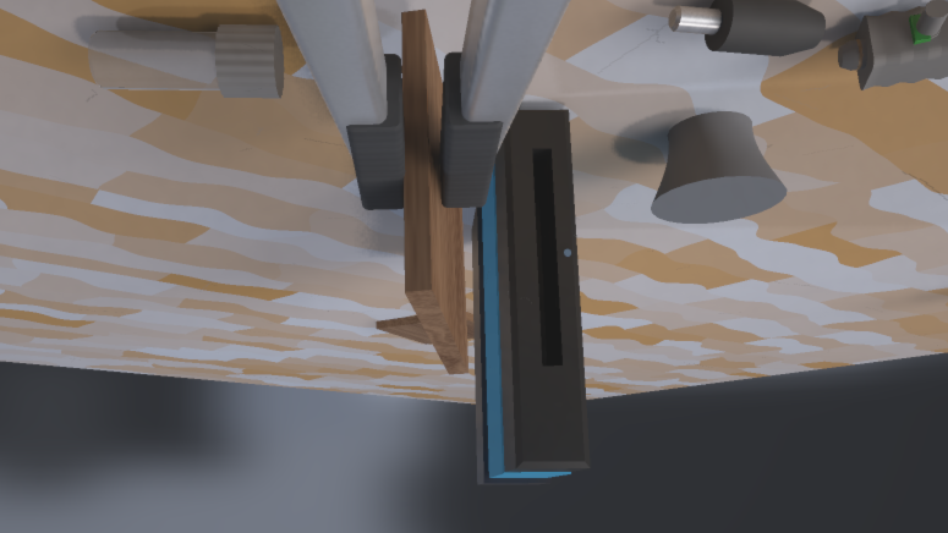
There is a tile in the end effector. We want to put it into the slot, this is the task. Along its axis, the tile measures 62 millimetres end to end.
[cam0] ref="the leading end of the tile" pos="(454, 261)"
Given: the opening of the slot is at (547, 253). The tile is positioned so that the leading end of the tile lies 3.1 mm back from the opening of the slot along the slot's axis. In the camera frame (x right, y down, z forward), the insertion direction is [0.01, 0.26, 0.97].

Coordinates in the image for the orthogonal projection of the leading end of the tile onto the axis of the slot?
(548, 249)
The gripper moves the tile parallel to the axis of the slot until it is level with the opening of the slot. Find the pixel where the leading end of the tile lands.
(454, 265)
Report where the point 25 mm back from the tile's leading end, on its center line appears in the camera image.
(442, 222)
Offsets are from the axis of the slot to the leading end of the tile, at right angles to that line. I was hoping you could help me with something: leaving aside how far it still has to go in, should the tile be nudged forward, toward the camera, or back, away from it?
back
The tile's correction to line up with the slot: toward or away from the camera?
Away
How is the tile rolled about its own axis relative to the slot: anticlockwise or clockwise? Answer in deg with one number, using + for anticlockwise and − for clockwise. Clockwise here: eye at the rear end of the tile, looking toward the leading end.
1
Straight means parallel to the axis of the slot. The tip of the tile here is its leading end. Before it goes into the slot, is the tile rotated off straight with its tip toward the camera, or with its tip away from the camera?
It's rotated with its tip toward the camera.
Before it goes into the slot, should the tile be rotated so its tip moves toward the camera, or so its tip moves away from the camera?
It should be rotated so its tip moves away from the camera.
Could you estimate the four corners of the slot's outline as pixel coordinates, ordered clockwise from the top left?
(532, 148), (551, 148), (562, 365), (542, 365)
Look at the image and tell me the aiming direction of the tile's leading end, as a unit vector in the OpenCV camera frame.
[0.17, 0.33, 0.93]
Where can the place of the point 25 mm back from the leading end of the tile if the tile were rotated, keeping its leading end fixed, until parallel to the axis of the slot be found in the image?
(459, 229)
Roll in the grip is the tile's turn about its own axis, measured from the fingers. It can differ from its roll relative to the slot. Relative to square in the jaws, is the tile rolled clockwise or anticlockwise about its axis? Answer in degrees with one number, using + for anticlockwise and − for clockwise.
0
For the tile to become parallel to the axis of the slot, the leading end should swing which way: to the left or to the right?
Left
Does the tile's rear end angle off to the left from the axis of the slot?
Yes
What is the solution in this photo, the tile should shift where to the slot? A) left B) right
B
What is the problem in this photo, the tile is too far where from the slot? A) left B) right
A
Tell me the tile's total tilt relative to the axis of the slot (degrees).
10°
